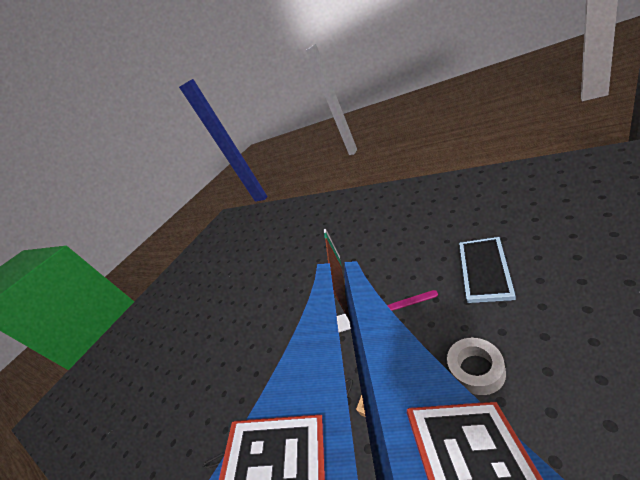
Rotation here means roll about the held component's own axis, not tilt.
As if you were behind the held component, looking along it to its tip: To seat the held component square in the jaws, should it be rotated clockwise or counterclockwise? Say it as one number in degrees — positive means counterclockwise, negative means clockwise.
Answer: -22

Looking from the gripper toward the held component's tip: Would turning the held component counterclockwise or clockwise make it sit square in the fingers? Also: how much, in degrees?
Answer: 22° clockwise

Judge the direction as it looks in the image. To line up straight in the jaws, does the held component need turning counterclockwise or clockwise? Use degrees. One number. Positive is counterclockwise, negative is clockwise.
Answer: -22
